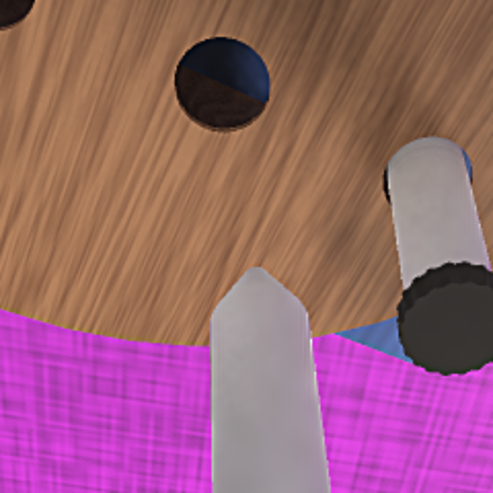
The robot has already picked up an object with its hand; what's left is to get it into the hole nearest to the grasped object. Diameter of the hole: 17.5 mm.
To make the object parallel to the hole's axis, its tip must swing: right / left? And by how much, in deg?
right, 2 degrees
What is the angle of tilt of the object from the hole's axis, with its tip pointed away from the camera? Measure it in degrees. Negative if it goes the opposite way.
2
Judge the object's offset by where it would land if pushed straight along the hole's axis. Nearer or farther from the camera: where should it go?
nearer
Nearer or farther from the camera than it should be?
farther
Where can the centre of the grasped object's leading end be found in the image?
(256, 276)
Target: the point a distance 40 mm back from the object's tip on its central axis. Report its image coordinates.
(267, 442)
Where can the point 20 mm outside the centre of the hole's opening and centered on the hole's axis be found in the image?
(219, 142)
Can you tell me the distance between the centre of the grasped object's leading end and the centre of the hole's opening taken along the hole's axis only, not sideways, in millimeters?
43.2 mm
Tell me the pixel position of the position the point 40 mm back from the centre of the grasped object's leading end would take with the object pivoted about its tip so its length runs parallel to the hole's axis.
(254, 449)
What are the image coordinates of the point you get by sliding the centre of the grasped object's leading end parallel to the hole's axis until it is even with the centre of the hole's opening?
(256, 142)
